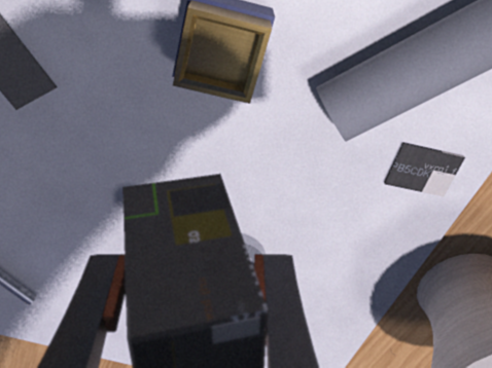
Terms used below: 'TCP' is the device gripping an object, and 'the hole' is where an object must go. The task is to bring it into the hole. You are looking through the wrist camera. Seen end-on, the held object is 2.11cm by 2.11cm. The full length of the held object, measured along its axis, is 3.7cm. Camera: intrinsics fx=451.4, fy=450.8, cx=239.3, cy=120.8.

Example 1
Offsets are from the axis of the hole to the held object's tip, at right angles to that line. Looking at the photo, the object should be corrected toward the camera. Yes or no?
Yes
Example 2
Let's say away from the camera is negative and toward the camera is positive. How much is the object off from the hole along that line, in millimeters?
-12 mm
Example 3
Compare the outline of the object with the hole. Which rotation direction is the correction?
Clockwise
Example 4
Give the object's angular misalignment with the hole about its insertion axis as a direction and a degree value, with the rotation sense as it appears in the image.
anticlockwise 14.4 deg
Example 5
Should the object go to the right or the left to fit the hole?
It should go to the right.
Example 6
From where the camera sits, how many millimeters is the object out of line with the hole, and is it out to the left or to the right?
5 mm, to the left
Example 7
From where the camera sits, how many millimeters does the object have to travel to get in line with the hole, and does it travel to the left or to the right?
5 mm, to the right
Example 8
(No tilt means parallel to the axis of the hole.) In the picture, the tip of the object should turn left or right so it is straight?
right
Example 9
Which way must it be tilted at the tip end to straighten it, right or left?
right
